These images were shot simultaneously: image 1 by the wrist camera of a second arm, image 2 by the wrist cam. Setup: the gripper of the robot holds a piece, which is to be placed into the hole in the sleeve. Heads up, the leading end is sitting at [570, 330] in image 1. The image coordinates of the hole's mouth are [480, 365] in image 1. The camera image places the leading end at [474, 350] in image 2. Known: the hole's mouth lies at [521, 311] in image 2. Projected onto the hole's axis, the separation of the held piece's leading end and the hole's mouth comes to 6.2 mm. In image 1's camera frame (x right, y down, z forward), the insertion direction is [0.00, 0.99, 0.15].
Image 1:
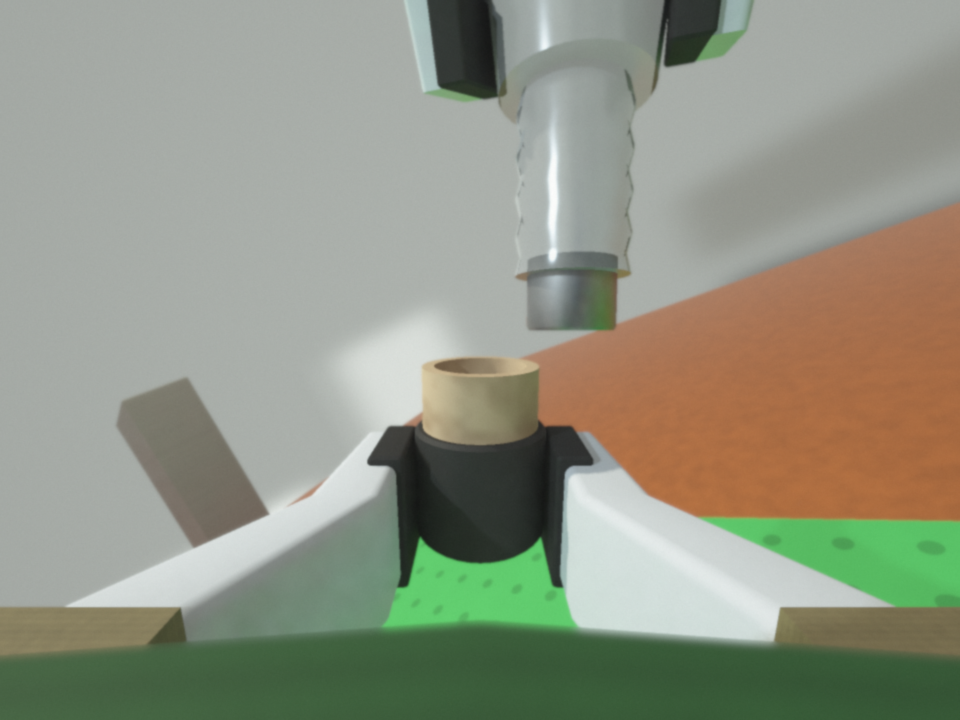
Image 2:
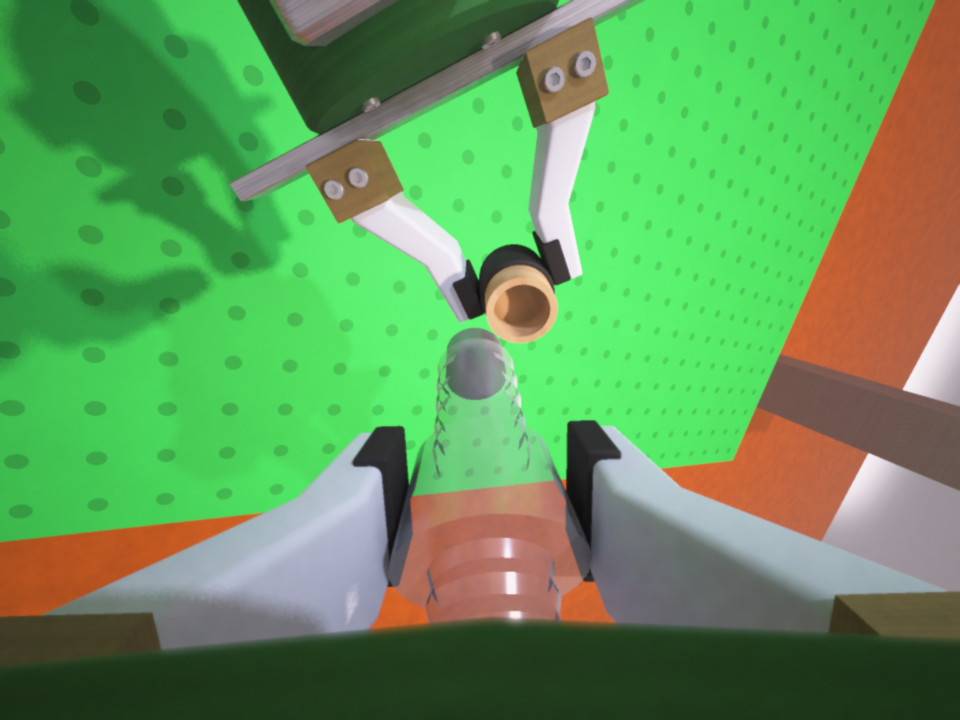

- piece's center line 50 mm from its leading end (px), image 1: [575, 57]
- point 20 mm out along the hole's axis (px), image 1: [480, 255]
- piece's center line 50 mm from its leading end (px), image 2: [485, 492]
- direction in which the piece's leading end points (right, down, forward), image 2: [-0.06, -0.58, 0.81]
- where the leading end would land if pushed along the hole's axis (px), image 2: [473, 340]
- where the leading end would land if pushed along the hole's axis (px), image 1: [569, 362]

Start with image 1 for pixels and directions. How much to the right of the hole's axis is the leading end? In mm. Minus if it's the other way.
16.8

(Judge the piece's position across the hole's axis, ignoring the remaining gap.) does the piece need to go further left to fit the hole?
yes

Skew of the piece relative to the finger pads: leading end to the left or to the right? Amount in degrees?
right, 2.6°

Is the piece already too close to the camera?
No

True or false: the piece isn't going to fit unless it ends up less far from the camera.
True

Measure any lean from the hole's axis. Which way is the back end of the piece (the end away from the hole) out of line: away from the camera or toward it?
Away from the camera

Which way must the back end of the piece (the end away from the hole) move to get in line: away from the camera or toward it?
Toward it

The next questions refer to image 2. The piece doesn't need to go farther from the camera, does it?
No, it doesn't.

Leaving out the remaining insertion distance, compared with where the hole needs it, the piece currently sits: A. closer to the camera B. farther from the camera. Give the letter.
B
